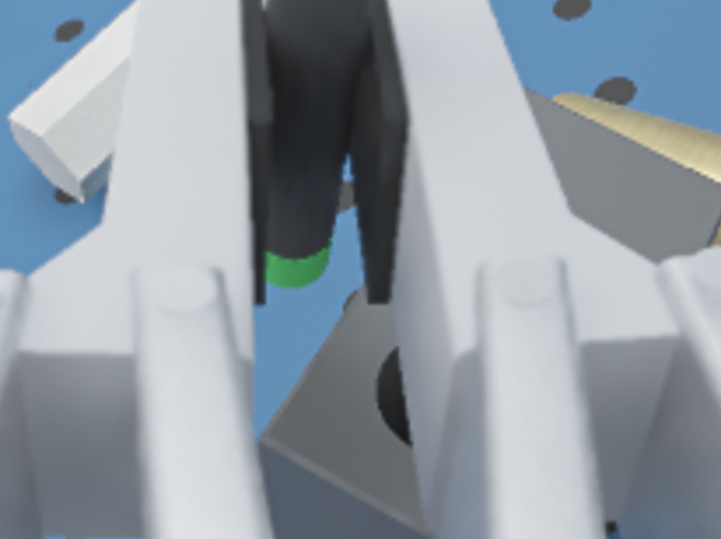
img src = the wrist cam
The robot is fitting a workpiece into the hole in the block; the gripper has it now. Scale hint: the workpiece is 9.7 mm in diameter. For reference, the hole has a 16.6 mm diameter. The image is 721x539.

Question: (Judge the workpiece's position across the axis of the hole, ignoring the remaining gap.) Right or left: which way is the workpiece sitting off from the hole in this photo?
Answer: left
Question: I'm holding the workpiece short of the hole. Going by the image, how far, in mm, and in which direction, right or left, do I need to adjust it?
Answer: 22 mm, right
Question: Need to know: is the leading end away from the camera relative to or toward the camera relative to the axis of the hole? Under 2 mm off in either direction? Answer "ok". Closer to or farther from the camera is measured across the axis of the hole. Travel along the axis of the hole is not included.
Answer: Away
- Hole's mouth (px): (444, 391)
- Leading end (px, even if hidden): (289, 257)
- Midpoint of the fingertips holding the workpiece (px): (306, 57)
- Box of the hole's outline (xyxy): [376, 329, 512, 455]
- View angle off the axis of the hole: 22°
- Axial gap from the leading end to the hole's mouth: 1 mm
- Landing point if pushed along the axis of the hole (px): (289, 261)
